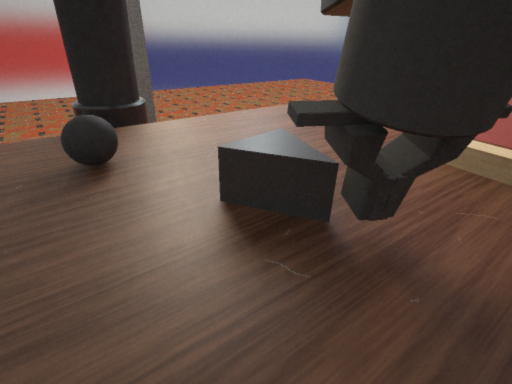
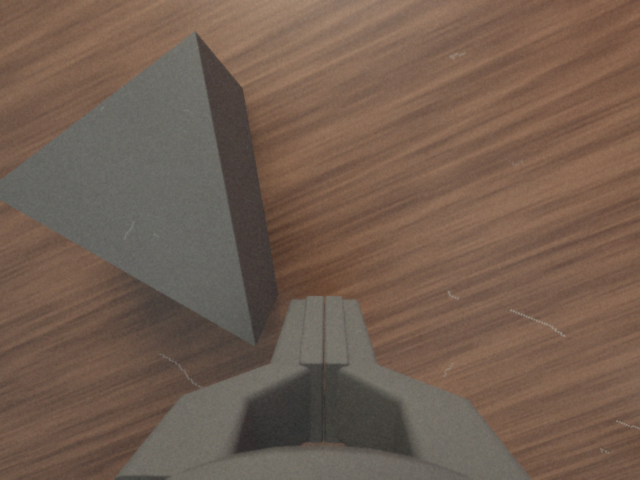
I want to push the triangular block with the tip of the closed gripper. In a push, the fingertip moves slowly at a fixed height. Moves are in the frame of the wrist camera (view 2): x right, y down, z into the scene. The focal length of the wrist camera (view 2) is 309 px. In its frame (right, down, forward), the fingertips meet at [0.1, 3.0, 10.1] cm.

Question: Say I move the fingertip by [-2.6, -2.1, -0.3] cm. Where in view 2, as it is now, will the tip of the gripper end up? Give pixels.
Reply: [242, 269]

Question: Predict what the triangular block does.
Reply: It slides, and turns clockwise by about 30° (seen from above).
